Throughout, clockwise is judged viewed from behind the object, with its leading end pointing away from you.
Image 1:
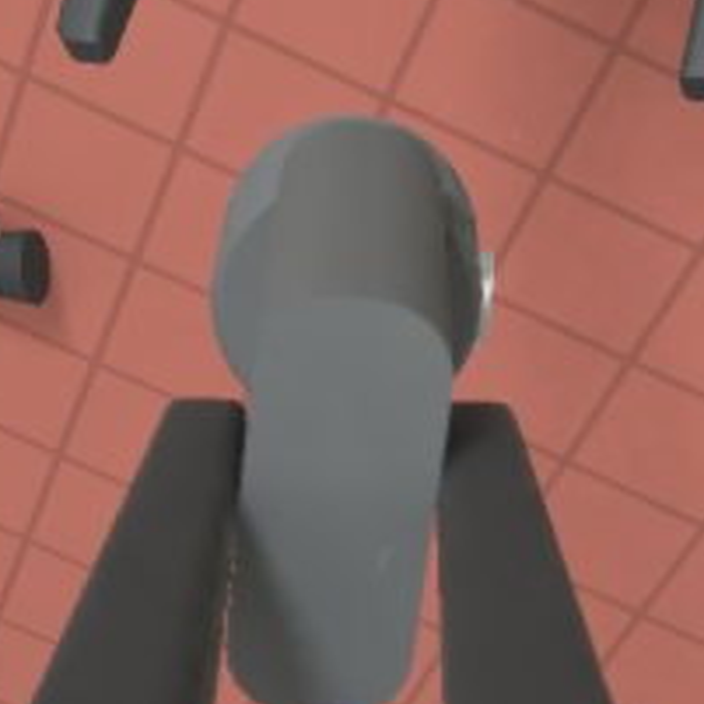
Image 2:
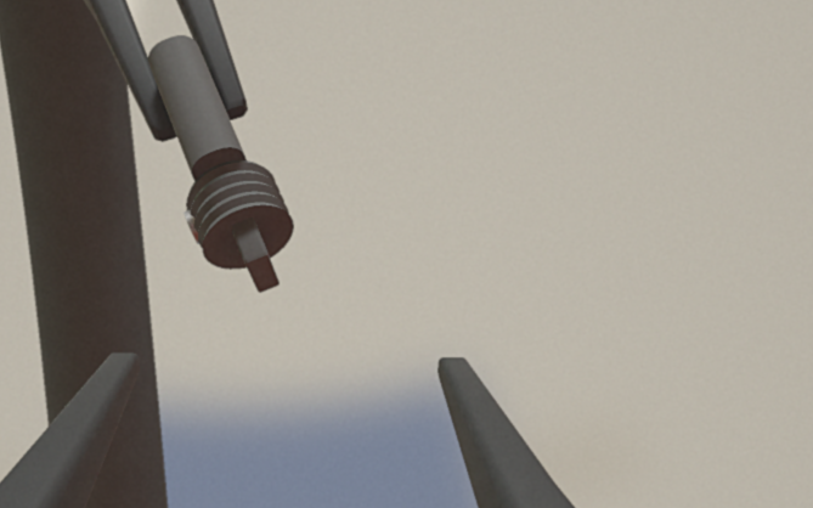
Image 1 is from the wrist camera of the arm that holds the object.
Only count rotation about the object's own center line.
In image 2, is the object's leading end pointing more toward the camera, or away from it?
toward
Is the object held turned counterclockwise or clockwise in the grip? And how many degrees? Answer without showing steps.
clockwise, 6°
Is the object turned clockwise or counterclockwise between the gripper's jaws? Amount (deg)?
clockwise, 6°
